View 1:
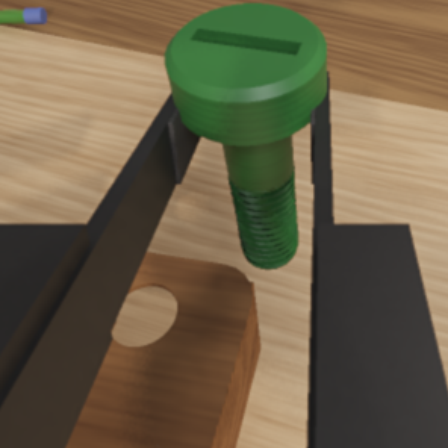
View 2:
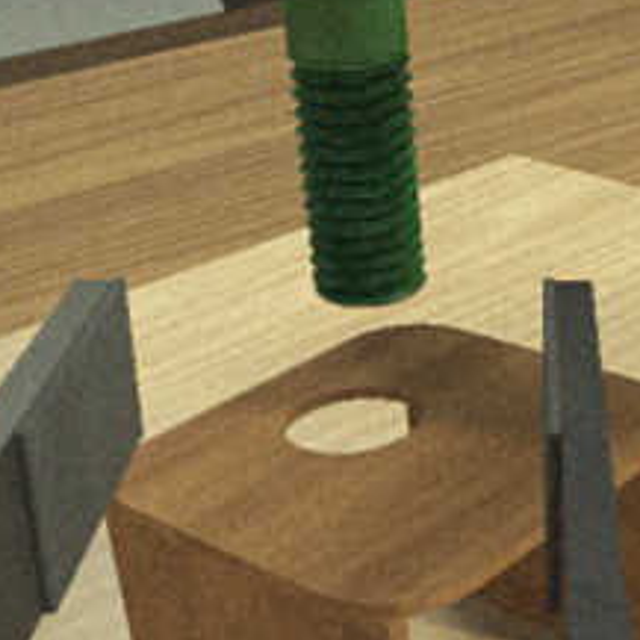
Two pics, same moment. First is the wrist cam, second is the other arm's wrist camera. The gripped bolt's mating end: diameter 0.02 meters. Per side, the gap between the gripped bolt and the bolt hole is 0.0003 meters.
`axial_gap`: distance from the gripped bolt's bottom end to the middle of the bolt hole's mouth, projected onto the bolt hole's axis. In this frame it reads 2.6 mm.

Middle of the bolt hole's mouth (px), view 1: (143, 313)
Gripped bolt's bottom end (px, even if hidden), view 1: (270, 245)
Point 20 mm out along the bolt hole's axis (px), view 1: (129, 277)
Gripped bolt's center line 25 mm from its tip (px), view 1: (264, 200)
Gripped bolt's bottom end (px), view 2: (370, 285)
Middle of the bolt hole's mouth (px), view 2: (353, 418)
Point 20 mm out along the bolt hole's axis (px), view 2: (337, 292)
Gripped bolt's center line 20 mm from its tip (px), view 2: (360, 176)
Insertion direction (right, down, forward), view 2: [0.06, 0.90, 0.43]
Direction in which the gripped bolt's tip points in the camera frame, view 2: [0.04, 0.89, 0.46]
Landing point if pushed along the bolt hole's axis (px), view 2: (371, 299)
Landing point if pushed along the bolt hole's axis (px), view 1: (270, 249)
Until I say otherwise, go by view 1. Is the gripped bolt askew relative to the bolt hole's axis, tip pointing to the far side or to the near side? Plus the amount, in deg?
Far side, 2°
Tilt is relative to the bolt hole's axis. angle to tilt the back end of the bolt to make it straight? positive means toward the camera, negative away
-2°
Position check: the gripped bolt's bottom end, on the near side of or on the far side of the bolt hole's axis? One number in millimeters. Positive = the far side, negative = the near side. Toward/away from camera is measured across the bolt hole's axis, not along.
9.4
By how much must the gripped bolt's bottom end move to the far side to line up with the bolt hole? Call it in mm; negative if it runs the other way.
-9.4
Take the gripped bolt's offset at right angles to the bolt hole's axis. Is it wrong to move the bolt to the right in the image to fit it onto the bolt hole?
Yes
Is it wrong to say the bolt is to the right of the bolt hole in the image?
No
